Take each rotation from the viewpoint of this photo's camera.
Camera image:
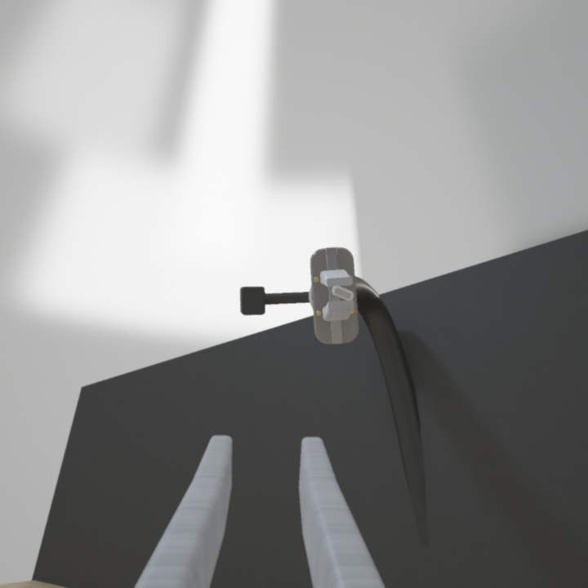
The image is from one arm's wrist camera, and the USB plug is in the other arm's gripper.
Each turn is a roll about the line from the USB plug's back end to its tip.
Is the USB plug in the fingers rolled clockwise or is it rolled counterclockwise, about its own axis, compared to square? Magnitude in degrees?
clockwise, 27 degrees
